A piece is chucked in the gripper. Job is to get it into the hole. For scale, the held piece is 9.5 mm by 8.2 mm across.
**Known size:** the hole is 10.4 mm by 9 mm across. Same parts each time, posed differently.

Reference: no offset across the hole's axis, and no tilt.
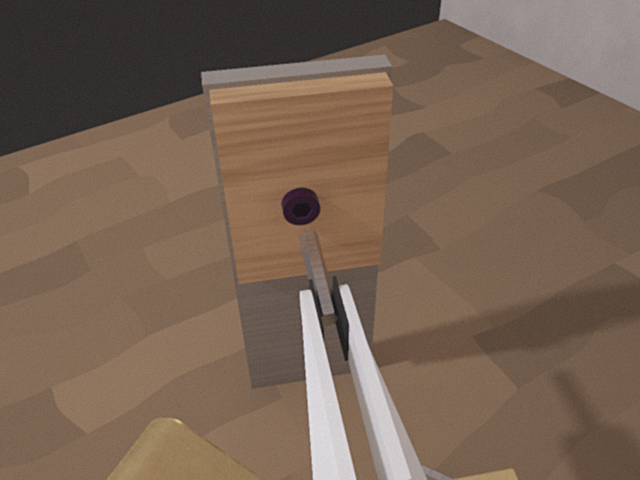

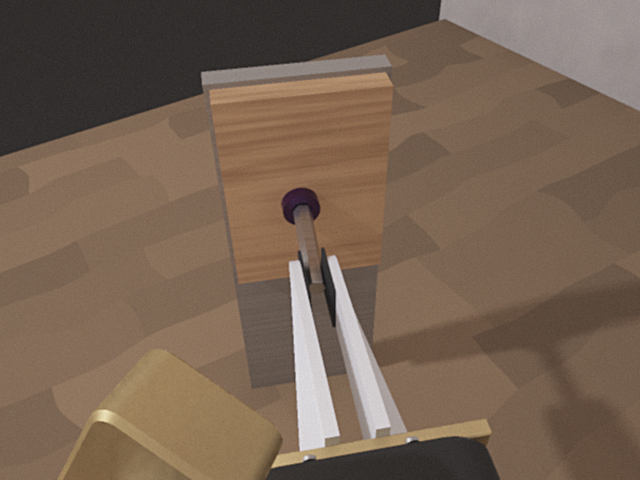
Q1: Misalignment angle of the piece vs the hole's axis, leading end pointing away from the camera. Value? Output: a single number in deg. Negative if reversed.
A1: 0
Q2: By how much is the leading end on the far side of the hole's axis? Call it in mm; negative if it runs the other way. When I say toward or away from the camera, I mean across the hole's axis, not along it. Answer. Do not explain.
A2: -0.1
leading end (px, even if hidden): [302, 211]
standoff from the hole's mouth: 0.3 mm

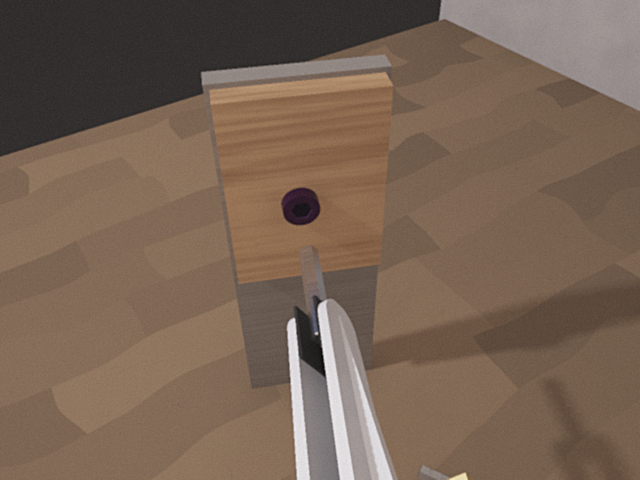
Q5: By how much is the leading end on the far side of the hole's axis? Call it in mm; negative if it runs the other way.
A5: 7.1
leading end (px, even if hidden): [308, 250]
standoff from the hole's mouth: 22.1 mm

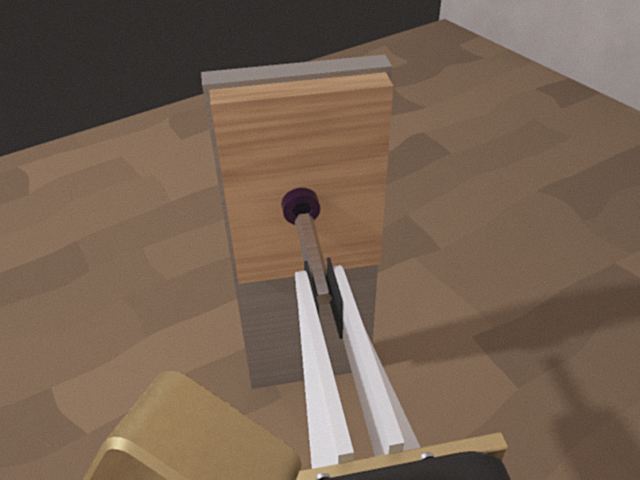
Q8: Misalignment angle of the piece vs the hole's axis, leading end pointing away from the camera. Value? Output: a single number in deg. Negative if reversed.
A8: 0
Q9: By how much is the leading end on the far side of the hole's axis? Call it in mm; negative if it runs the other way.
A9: 0.0
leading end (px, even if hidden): [303, 219]
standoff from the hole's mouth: 6.9 mm

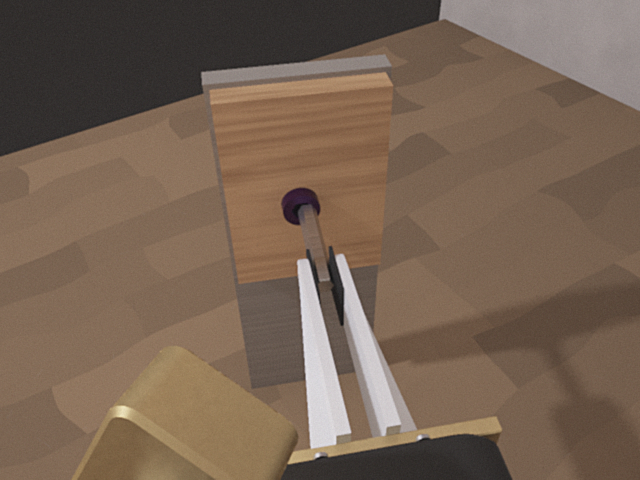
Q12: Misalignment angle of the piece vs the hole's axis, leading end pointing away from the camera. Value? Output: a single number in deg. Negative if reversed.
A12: 1
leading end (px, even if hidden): [306, 210]
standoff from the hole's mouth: 0.2 mm

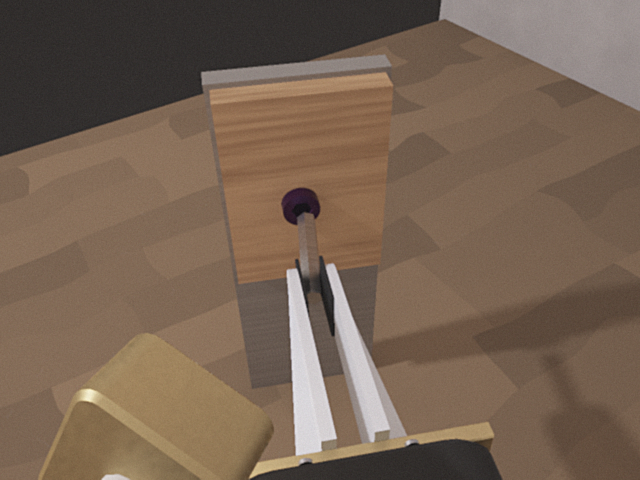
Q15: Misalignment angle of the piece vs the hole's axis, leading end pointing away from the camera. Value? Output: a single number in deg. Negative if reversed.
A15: 1
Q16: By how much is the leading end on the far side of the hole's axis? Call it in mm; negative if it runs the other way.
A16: 1.2
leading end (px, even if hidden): [306, 218]
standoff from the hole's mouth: 5.3 mm
